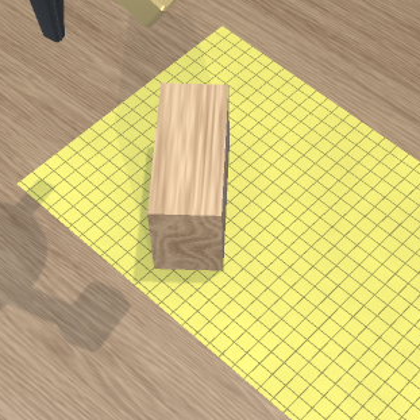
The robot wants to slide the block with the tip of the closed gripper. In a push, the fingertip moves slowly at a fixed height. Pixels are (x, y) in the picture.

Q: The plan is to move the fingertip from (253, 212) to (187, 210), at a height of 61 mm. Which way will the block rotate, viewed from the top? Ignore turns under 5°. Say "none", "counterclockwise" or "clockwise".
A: clockwise
